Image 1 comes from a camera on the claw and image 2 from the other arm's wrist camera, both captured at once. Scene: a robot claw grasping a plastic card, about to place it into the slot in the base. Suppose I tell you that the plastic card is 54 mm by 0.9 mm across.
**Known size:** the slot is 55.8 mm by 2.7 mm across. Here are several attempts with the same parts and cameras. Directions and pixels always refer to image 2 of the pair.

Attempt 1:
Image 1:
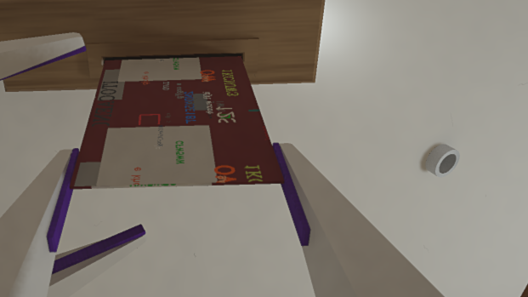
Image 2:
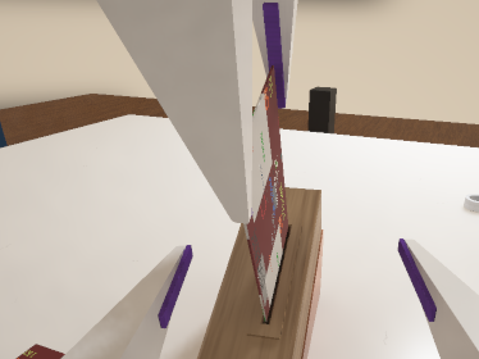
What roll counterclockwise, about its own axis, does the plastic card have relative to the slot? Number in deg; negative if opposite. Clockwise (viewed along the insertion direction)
0
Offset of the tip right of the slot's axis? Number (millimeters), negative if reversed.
0.0
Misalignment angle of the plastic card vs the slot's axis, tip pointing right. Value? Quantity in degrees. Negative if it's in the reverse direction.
0
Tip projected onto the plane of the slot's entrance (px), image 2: (277, 269)
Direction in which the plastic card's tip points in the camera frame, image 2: [0.06, 0.64, 0.77]

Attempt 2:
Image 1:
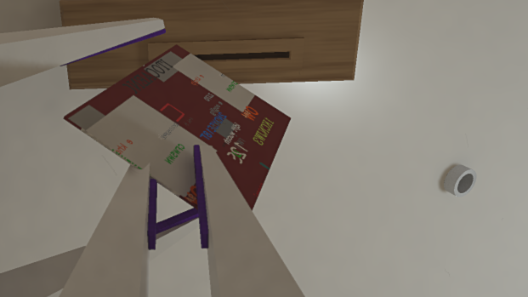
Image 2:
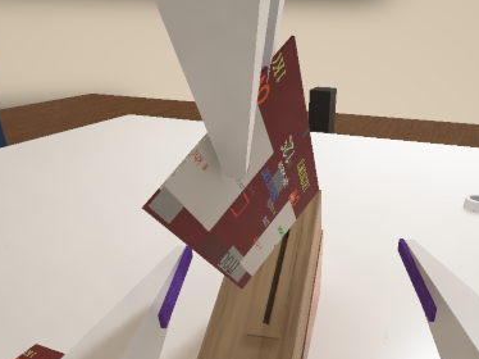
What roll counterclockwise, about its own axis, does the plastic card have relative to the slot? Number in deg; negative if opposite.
-30
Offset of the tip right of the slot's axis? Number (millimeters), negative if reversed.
3.3
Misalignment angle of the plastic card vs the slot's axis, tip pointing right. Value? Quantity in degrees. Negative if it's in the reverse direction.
7
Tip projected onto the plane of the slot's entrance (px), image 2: (284, 270)
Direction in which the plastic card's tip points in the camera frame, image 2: [0.14, 0.33, 0.94]

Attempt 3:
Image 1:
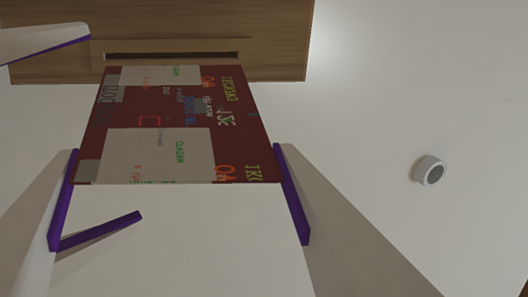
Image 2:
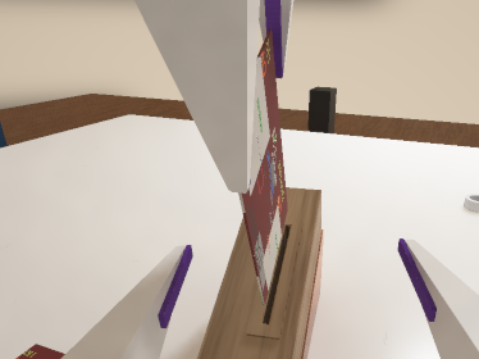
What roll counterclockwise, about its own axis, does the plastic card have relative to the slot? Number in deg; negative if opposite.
0
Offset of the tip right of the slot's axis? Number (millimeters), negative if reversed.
0.5
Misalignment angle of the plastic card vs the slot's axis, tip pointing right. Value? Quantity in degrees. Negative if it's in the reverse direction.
0
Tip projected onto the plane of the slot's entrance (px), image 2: (278, 268)
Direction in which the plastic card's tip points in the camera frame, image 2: [0.06, 0.64, 0.77]

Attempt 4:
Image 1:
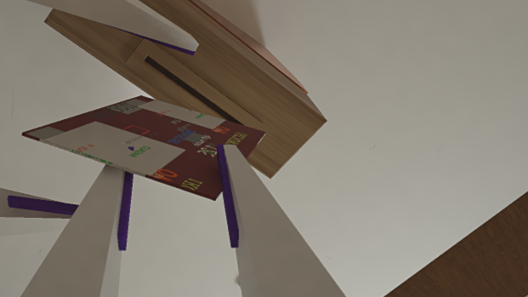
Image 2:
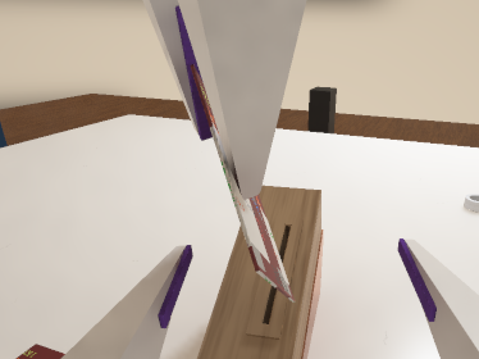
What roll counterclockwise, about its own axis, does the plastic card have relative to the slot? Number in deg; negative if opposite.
26
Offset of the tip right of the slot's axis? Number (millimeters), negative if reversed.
0.1
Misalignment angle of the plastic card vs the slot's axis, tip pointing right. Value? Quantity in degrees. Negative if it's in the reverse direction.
6
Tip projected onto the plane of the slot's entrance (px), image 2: (277, 269)
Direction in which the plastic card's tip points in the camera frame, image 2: [0.10, 0.24, 0.97]
